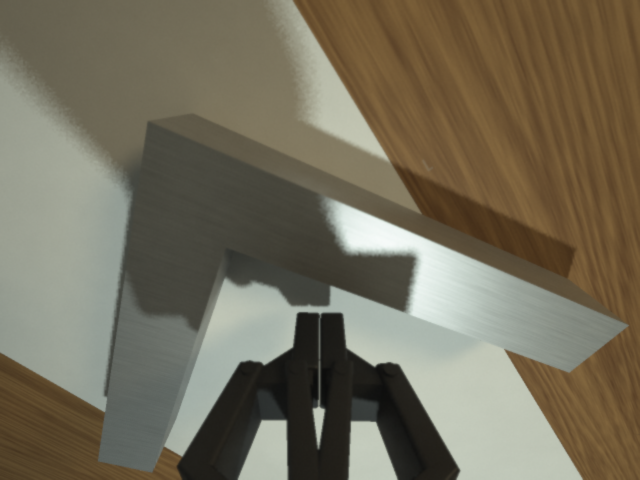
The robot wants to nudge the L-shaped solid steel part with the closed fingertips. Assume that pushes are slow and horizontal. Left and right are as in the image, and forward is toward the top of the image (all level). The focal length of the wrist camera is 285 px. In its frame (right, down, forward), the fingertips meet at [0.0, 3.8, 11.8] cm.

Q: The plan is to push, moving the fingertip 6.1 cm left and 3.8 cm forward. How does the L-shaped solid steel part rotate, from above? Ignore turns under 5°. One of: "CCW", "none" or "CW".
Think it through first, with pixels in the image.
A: The push goes from [319, 332] to [147, 252].
In the image, it goes mostly left.
The center of mass is at [273, 306]. Projected to the push's height, it's at [271, 313].
The push's line passes through the center of mass.
Pushing left, through the center of mass, slides it with almost no turn.
Answer: none

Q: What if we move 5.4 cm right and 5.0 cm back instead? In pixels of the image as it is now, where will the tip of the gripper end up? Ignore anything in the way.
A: [428, 407]

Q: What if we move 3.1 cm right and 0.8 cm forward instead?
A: [396, 318]
